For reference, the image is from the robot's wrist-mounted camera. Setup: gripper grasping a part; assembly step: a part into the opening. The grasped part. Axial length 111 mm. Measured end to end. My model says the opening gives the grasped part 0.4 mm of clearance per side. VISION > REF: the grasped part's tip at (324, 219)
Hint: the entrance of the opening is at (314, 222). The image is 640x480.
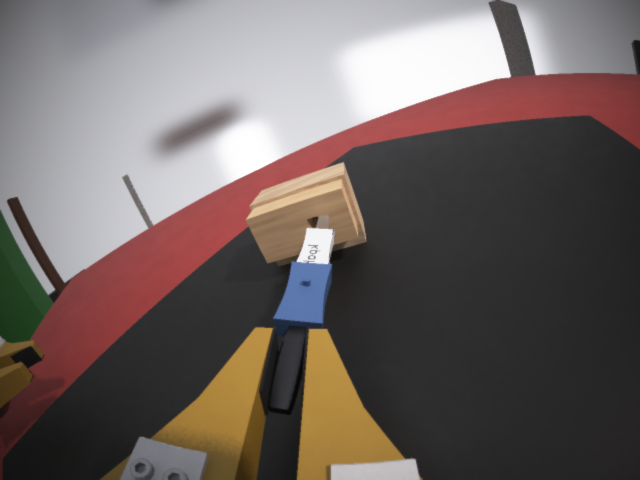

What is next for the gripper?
Swing the part's rear end 2° right and 6° toward the camera, pivoting on its tip. Twist it 20° counterclockwise, as seen from its rear end. Move the part 5 mm left and 3 mm away from the camera. Then push it straight in.

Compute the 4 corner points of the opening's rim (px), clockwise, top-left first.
(306, 219), (317, 216), (321, 226), (310, 229)

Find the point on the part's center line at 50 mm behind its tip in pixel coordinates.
(310, 277)

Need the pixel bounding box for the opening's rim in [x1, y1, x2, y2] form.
[306, 216, 321, 229]

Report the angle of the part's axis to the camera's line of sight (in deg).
31°

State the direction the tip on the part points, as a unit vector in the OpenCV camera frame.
[0.13, -0.55, 0.82]

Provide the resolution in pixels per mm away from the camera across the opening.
1.6

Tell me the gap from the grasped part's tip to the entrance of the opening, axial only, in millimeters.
1 mm

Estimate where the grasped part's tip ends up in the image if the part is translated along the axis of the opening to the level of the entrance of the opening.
(324, 219)
